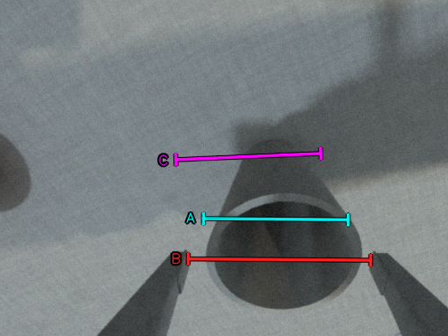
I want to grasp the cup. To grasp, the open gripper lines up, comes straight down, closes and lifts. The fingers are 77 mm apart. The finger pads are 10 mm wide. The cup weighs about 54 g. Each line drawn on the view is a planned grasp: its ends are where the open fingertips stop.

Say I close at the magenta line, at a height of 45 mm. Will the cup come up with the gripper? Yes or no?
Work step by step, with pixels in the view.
Open fingertips: (175, 159) and (320, 153)
Way in: clear.
The fingers overlap it by 46 mm from their tips.
They meet a corner or a slope.
That's too steep for friction to hold.
Answer: No
